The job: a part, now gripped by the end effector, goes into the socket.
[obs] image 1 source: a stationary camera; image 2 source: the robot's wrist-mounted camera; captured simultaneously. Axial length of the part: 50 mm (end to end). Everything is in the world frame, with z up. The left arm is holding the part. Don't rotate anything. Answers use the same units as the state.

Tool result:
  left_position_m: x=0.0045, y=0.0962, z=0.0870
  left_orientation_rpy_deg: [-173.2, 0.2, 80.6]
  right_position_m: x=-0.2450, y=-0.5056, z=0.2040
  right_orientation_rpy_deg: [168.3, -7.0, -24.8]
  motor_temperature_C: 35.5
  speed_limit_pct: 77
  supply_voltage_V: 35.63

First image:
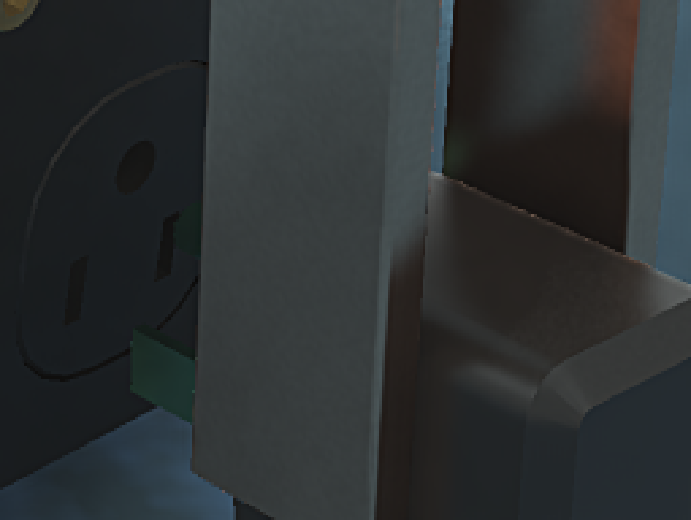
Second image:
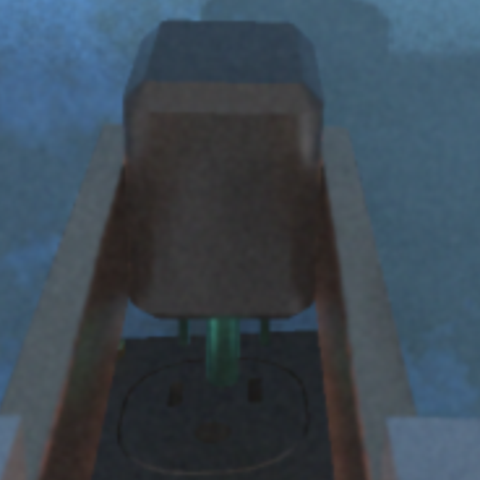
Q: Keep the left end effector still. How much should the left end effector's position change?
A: x=0.0000, y=0.0000, z=0.0000
